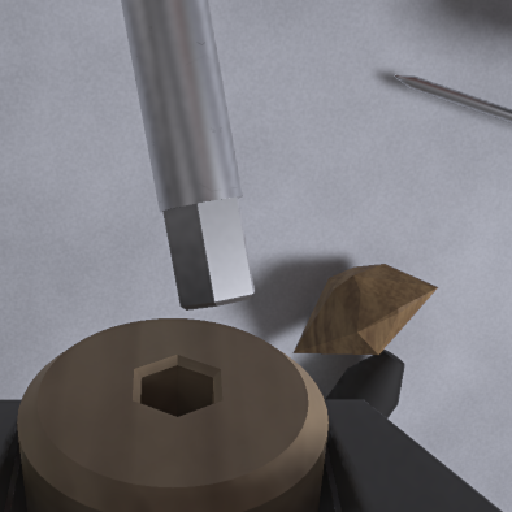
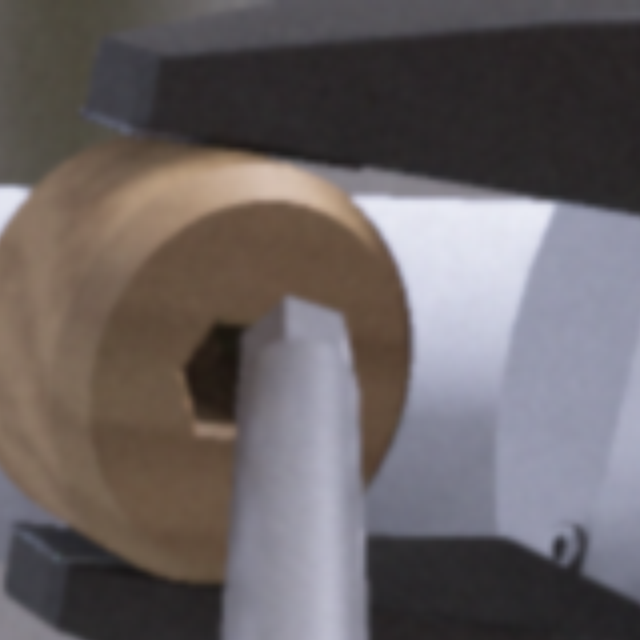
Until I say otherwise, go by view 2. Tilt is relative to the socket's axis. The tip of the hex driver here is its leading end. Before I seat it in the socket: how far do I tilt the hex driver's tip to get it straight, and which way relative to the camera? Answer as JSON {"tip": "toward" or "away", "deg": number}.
{"tip": "toward", "deg": 26.3}

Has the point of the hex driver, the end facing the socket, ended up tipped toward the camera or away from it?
Away from it

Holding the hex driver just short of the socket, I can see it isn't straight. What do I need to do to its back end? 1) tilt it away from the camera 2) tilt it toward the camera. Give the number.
1

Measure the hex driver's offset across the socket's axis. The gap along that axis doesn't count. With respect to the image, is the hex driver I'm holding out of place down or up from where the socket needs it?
up

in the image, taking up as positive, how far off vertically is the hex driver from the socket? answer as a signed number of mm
+3.7 mm

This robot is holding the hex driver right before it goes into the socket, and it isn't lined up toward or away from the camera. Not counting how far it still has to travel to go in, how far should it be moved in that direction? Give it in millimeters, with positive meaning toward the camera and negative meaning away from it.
-2.1 mm

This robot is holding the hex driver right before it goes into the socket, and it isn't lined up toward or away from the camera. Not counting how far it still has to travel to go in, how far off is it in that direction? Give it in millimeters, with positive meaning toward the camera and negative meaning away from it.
+2.1 mm

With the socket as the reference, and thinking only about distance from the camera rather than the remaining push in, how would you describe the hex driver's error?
Closer to the camera than the target

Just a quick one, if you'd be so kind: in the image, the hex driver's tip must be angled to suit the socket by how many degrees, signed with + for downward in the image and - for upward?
+17.4°

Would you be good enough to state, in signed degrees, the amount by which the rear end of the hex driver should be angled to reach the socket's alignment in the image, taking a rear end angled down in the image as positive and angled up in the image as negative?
-17.4°

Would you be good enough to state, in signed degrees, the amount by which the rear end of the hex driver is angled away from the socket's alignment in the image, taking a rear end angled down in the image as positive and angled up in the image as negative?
+17.4°

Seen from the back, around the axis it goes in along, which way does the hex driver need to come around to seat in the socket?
Counterclockwise
